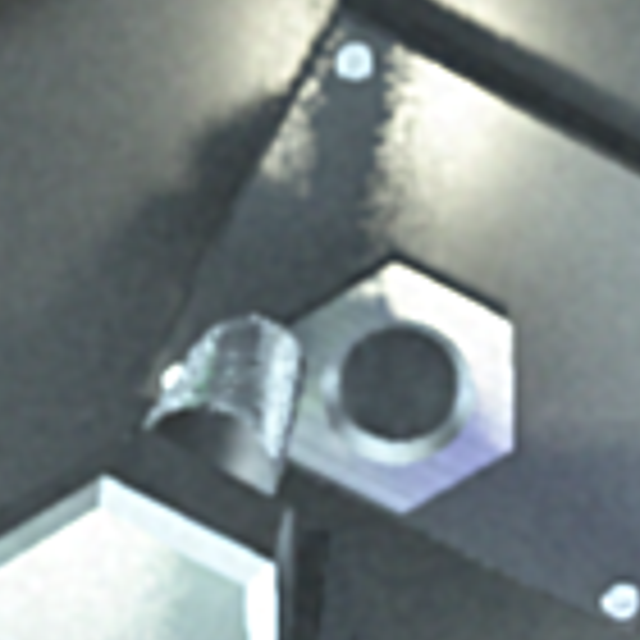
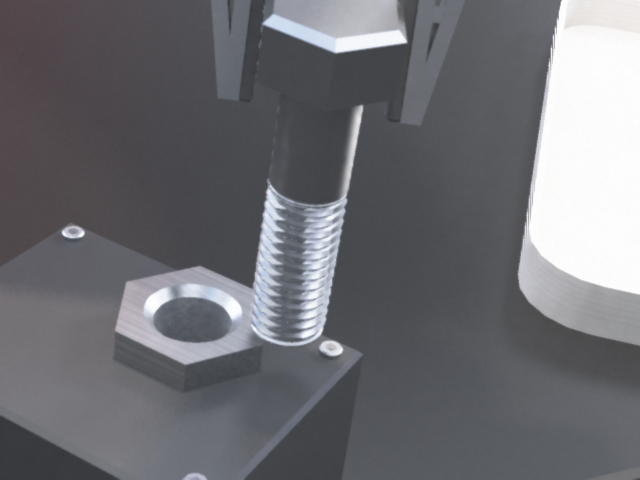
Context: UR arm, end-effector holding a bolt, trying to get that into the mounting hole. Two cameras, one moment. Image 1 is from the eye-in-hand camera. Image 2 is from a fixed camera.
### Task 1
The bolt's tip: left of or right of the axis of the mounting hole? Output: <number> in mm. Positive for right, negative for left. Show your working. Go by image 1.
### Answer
Tip at (248, 372), mounting hole at (398, 390)
Gap along the axis ≈ 2.2 mm
Pushed straight in, it lands at (250, 366)
Its miss has a component of 149.6 px left
Scale that way ≈ 7.41 px/mm
Offset = 149.6 / 7.41 = 20.2 mm
Answer: -20.2
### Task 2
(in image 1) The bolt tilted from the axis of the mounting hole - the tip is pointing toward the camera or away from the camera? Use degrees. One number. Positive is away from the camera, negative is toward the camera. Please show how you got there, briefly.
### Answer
Tip at (248, 372)
50 mm back along its center line: (171, 536)
If it were straight, that would be at (182, 563)
The difference has a component of 23.9 px toward the camera
At about 9.94 px/mm, that's 23.9 / 9.94 = 2.4 mm
Its back end leans asin(2.4 / 50) = 3° that way, so its tip points away from the camera
Answer: 3
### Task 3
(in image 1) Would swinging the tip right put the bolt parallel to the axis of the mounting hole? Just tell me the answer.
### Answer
no
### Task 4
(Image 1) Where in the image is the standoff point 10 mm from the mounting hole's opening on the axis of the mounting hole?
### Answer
(397, 420)
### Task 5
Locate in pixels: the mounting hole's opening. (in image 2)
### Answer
(193, 312)
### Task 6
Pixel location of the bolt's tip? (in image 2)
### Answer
(286, 324)
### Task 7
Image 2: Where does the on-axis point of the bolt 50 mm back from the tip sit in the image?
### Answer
(318, 119)
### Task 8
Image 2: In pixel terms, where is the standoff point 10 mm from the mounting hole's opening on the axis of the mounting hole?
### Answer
(196, 273)
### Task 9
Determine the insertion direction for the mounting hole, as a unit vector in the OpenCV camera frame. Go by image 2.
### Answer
[-0.12, 0.83, 0.54]
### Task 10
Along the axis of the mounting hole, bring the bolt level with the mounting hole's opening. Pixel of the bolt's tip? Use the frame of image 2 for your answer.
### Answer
(285, 332)
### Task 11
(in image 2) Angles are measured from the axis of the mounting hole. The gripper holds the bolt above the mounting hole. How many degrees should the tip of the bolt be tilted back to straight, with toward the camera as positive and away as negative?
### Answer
+3°
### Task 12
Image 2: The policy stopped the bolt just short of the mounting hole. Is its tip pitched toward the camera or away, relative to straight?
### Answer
Its tip is pitched away from the camera.
